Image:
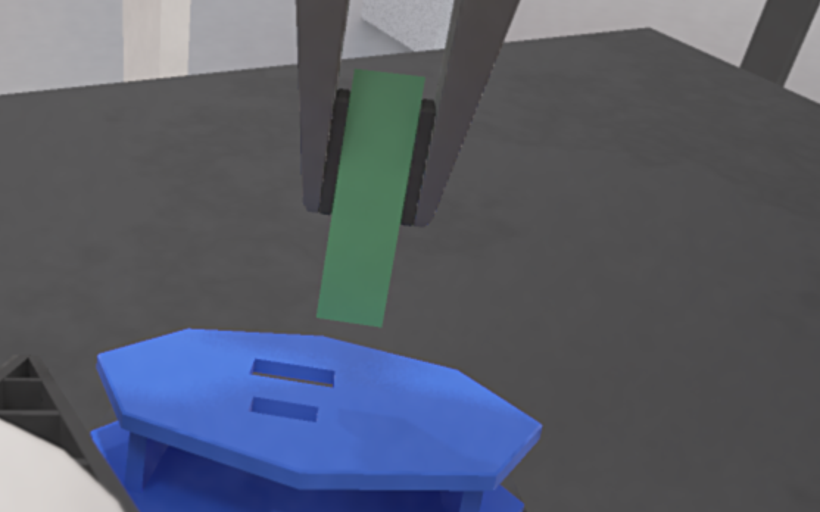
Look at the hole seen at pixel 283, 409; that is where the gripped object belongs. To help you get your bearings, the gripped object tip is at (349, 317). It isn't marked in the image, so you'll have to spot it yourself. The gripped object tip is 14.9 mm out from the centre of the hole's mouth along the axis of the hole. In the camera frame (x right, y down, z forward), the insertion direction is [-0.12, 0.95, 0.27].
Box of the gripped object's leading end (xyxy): [316, 307, 381, 327]
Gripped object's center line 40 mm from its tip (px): (387, 82)
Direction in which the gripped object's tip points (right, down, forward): [-0.12, 0.95, 0.27]
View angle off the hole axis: 72°
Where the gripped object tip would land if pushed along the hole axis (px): (336, 397)

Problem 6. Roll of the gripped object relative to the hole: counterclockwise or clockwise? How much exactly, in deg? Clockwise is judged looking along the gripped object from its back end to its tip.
0°

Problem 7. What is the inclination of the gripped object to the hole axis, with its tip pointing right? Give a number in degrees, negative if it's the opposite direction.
0

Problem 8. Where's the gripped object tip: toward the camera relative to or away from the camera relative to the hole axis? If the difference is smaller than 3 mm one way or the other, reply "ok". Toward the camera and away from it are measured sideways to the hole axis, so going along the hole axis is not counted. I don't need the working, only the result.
Away

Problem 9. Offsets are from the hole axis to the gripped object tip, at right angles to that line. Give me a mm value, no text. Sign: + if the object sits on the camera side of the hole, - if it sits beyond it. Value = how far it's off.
-11.5
